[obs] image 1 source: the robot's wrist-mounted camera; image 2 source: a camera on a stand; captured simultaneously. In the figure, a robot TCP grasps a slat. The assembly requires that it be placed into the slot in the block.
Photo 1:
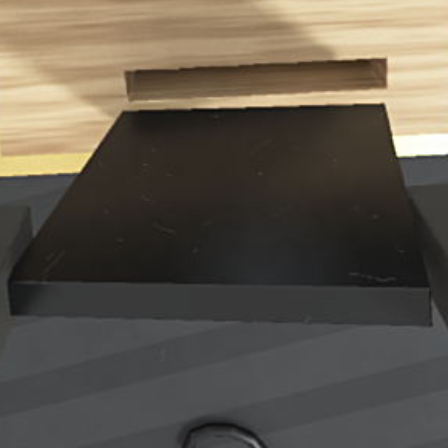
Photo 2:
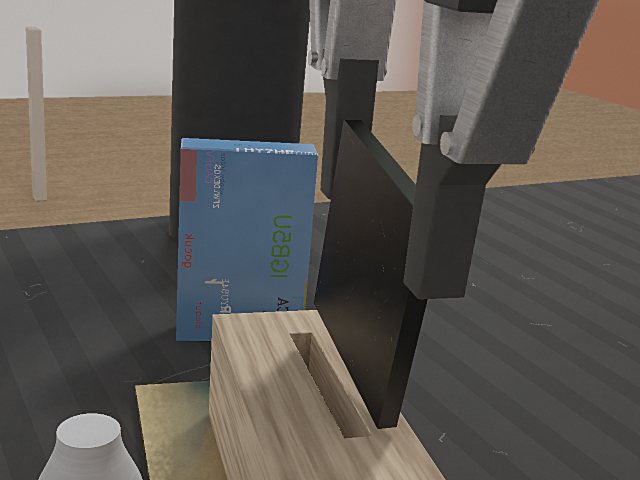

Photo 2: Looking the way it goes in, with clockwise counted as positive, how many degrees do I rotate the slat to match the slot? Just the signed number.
+2
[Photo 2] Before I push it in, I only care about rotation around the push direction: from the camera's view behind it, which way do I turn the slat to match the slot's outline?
Clockwise
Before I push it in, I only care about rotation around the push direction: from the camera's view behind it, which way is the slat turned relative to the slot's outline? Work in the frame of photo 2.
Counterclockwise
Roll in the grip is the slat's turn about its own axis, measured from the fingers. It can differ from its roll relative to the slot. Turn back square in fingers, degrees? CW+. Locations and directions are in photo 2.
+2°
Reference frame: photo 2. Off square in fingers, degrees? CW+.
-2°
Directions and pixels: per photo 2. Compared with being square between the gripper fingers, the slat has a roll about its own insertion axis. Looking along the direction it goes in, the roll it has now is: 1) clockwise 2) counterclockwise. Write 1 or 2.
2
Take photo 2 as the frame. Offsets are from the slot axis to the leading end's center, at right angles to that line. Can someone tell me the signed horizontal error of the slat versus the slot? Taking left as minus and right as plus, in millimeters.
+7 mm
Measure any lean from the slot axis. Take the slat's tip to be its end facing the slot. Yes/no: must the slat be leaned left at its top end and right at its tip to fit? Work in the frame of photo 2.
yes
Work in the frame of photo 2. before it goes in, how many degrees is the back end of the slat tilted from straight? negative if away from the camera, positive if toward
+9°
